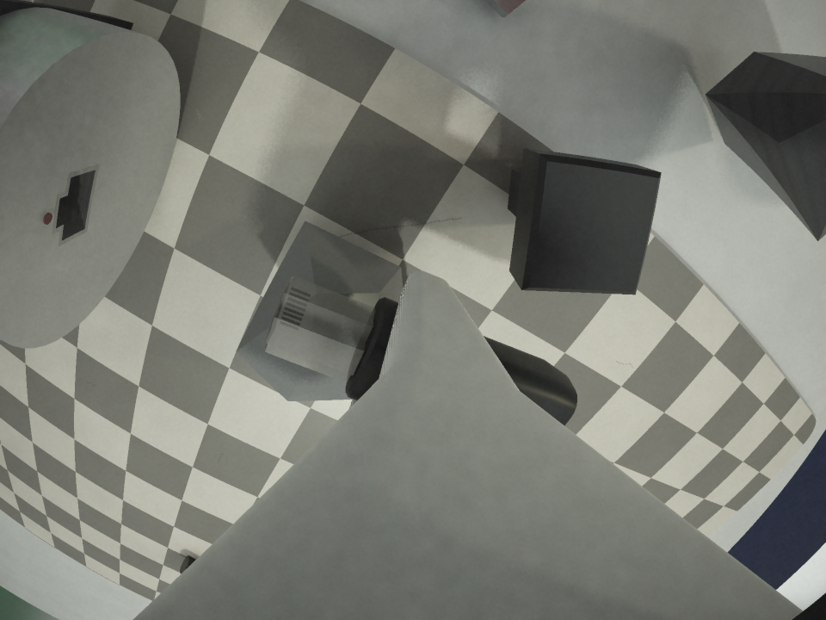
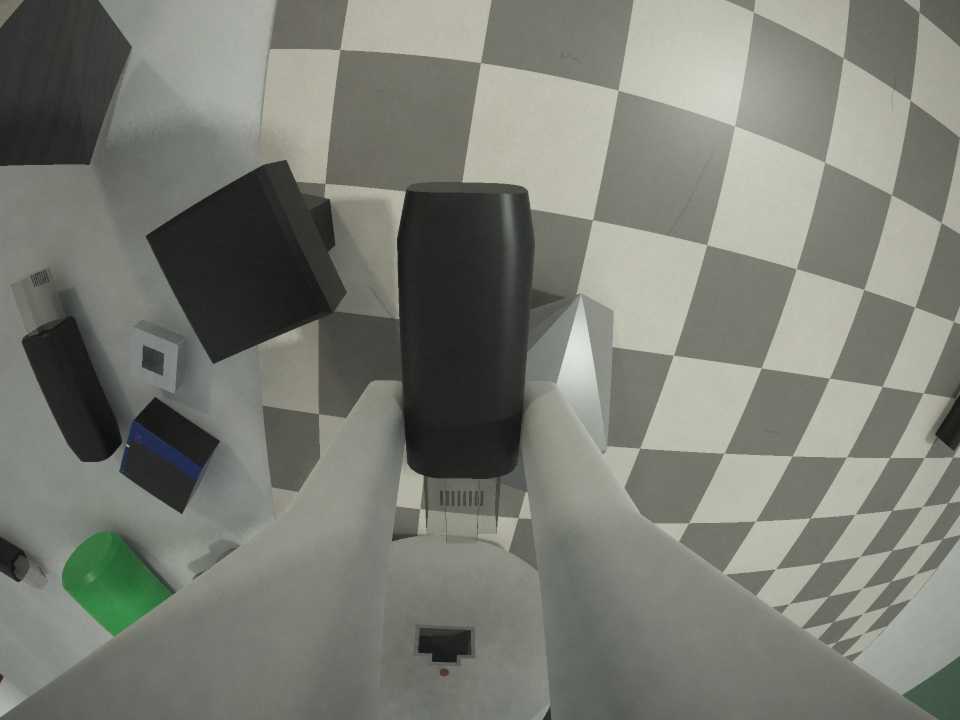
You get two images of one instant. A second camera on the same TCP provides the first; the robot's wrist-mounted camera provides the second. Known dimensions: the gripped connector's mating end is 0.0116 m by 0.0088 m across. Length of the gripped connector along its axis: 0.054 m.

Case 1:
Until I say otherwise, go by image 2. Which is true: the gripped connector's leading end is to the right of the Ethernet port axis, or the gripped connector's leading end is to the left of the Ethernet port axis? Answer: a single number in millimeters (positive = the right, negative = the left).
1.2
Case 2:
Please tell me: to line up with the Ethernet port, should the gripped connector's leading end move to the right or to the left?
Left
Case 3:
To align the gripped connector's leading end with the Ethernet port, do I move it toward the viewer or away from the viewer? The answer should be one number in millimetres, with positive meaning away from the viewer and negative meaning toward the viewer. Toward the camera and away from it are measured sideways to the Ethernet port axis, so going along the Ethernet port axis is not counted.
1.2
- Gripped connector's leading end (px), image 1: [277, 313]
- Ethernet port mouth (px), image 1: [77, 204]
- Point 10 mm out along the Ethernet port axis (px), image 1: [116, 225]
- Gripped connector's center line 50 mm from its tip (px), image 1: [535, 406]
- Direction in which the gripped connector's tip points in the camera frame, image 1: [-0.91, -0.36, -0.20]
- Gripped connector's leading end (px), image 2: [461, 520]
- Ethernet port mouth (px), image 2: [444, 641]
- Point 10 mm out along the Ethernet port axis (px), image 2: [446, 619]
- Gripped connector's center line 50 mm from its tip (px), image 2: [466, 218]
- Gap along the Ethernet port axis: 43.5 mm
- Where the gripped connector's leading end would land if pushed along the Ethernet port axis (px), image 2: [449, 646]
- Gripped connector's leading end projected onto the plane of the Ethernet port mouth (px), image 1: [72, 212]
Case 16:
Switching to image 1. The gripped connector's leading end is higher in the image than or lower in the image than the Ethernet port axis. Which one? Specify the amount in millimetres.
Lower, 1.6 mm
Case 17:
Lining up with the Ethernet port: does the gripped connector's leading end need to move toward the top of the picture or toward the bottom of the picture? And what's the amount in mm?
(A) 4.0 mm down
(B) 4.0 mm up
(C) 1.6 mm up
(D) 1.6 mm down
C
